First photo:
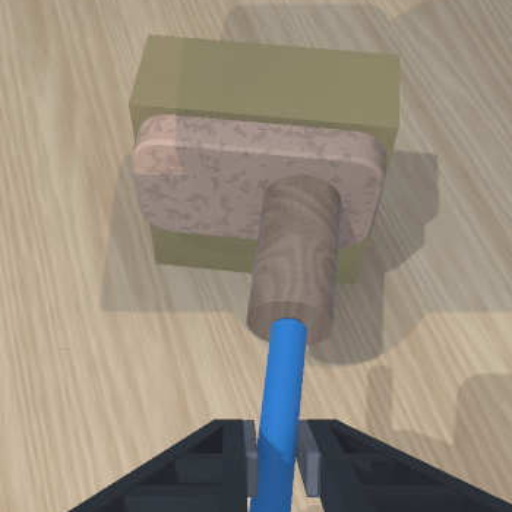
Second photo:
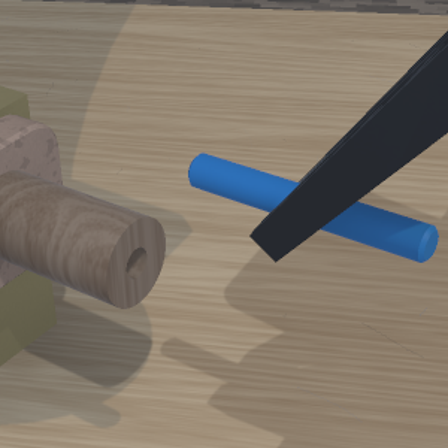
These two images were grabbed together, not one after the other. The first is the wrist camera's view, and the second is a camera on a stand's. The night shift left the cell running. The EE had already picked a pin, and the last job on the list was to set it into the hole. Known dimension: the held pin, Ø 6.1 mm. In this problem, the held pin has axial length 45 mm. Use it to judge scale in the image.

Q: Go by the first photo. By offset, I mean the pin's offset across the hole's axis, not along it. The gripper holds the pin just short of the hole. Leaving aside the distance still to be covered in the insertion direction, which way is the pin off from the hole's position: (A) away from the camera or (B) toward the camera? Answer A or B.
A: B
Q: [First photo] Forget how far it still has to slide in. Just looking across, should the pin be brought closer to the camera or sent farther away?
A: farther away
